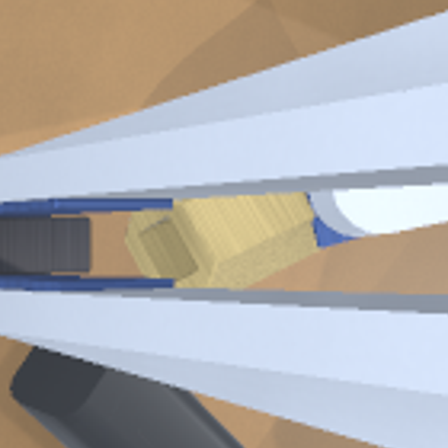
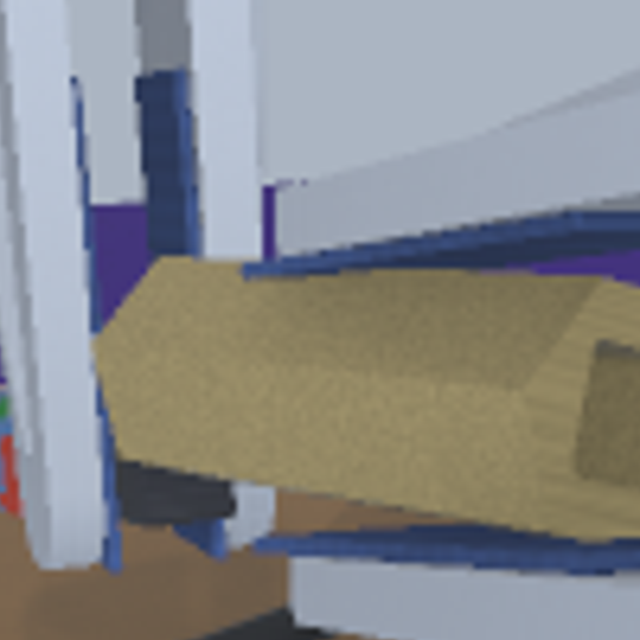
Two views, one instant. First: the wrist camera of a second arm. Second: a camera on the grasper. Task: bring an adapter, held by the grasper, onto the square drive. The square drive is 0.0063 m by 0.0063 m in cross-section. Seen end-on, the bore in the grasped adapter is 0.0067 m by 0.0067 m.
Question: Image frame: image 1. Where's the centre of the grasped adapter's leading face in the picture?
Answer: x=167, y=251
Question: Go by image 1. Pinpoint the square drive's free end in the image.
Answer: x=78, y=244
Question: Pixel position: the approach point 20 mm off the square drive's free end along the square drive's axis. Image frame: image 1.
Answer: x=229, y=242
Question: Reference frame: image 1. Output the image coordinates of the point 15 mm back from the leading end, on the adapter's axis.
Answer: x=265, y=205
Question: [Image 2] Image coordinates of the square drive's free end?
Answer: x=186, y=475
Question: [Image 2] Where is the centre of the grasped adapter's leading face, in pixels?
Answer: x=185, y=368
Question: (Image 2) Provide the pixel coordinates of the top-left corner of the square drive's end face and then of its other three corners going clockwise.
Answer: x=141, y=438, x=222, y=429, x=231, y=511, x=150, y=521
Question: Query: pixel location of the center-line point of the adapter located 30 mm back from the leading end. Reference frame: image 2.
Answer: x=502, y=403
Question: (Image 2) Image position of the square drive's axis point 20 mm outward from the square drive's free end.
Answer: x=264, y=488
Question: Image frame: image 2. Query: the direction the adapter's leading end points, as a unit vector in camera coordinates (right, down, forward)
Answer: [-0.53, -0.09, 0.84]
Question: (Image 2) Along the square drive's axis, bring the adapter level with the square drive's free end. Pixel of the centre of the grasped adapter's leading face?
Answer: x=162, y=368
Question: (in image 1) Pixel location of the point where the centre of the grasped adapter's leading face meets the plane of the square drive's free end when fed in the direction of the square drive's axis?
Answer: x=112, y=252
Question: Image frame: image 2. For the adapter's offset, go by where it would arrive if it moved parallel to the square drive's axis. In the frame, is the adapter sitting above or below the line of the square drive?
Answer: Above
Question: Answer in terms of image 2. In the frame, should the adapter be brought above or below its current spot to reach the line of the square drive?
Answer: Below
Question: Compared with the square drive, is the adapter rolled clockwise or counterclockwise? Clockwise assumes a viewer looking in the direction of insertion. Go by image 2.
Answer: Clockwise
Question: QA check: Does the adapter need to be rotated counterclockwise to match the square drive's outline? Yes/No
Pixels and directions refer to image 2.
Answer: Yes
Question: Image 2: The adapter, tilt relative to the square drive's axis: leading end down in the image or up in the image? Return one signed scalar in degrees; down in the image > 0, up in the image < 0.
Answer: -4
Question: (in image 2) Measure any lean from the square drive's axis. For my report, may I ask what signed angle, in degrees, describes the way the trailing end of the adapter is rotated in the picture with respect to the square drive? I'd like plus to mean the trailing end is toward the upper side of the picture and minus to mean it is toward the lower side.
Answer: -4°
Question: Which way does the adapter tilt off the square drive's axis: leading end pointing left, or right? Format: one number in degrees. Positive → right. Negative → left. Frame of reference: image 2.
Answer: -20
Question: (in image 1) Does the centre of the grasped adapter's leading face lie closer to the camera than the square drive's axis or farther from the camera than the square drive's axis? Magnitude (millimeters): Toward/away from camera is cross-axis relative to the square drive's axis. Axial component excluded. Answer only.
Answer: Closer, 7.0 mm
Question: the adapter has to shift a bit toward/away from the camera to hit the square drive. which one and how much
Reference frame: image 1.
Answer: away, 7.0 mm
